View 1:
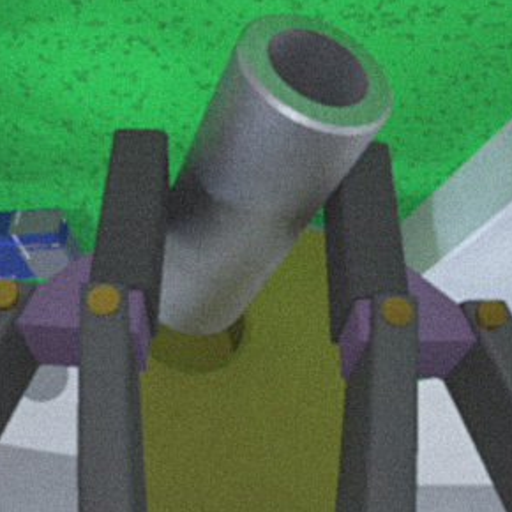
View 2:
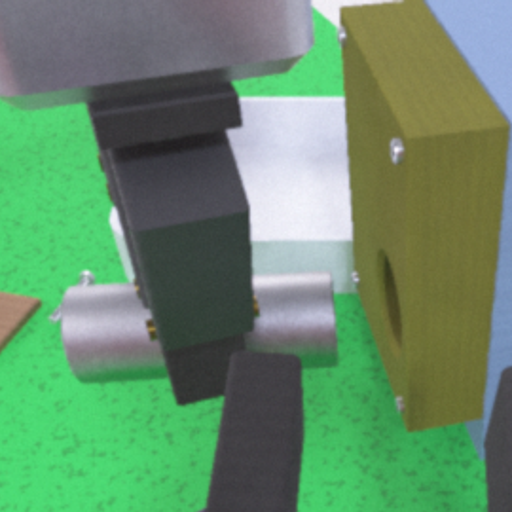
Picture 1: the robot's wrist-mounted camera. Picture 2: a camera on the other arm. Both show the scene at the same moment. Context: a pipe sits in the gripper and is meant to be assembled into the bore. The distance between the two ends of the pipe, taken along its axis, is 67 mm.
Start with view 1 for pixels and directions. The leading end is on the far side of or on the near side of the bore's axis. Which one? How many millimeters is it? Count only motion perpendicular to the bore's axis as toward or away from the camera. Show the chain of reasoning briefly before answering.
View 1: leading end at [192, 282], bore at [192, 316]
View 2: leading end at [334, 319], bore at [388, 303]
Let g be the gap along the axis, d the offset away from view 1's camera, and s the offset to the right in view 1
s ≈ -1.9 mm
In view 1 it looks 7.3 mm out along the axis: 0.45 g + 0.89 d + 0.01 s = 7.3
In view 2 it looks 14.8 mm out along the axis: 0.98 g + 0.13 d + 0.12 s = 14.8
Solving: g = 15.3 mm, d = 0.5 mm
So: Far side, 0.5 mm
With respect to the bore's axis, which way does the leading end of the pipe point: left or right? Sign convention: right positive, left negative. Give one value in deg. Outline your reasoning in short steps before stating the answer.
Leading end at [192, 282]
50 mm back along its center line: [276, 138]
If it were straight, that would be at [228, 132]
The difference has a component of 48.0 px right
At about 6.13 px/mm, that's 48.0 / 6.13 = 7.8 mm
Its rear end leans asin(7.8 / 50) = 9° that way, so its leading end points left
So: -9
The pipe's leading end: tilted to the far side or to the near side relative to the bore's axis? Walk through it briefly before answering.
If it were straight, the pipe would be seen about 30° from end-on
It's seen about 33° from end-on
Its rear end leans 33 - 30 = 3° to the far side, so its leading end points to the near side
So: Near side
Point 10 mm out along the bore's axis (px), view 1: [197, 297]
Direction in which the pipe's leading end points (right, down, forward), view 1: [-0.36, 0.56, 0.75]
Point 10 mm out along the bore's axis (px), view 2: [352, 309]
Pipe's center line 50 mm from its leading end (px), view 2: [143, 331]
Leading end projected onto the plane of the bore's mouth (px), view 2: [390, 310]
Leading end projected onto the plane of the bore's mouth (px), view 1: [185, 313]
